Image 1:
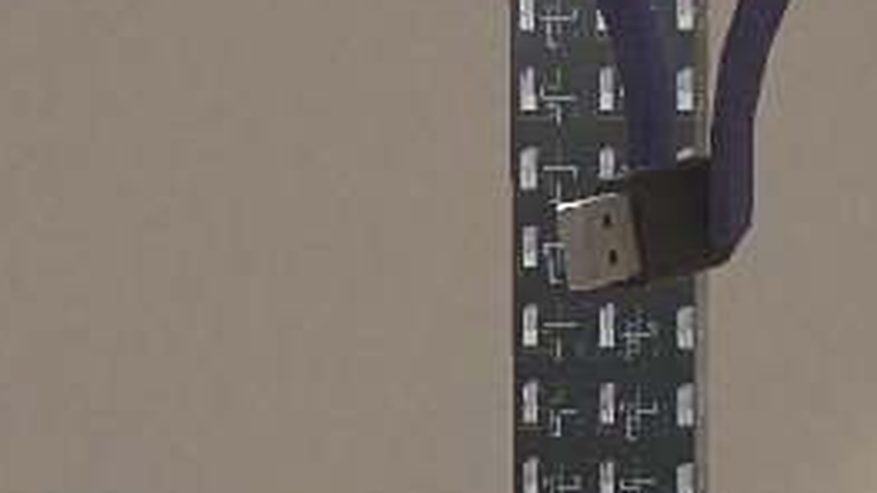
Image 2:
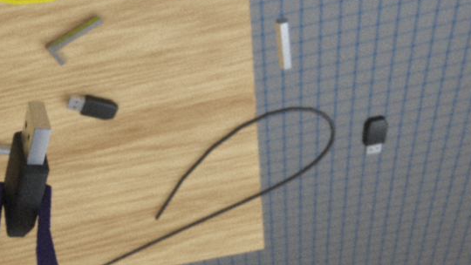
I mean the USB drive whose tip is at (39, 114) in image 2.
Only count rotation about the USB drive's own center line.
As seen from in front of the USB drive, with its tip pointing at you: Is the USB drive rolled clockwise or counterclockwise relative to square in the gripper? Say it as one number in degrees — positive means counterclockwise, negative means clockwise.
+12
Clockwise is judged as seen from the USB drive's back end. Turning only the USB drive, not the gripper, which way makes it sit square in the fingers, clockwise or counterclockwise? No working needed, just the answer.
Counterclockwise
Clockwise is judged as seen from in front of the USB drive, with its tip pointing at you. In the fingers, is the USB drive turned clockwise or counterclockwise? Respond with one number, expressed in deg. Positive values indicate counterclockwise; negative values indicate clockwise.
+12
